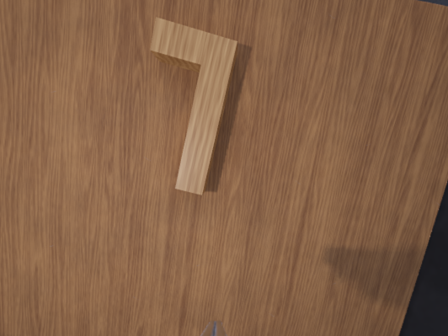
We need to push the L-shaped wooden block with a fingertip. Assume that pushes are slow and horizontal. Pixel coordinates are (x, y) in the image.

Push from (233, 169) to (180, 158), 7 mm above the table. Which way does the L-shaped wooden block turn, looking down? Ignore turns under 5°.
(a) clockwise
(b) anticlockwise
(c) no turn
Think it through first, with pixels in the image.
In the image, it goes mostly left.
The center of mass is at (200, 103).
The push's line passes below the center of mass.
Pushing left, below the center of mass, turns it clockwise.
Answer: a
